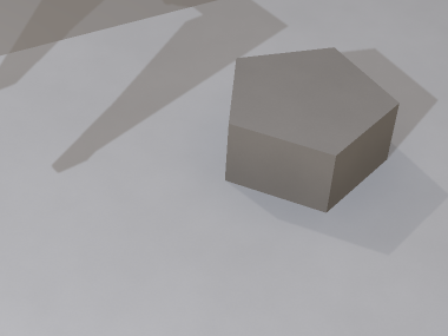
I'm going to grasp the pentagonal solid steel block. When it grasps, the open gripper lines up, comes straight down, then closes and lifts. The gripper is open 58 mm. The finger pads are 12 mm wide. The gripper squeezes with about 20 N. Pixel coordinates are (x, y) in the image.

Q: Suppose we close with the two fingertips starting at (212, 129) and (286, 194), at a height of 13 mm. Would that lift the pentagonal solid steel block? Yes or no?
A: No
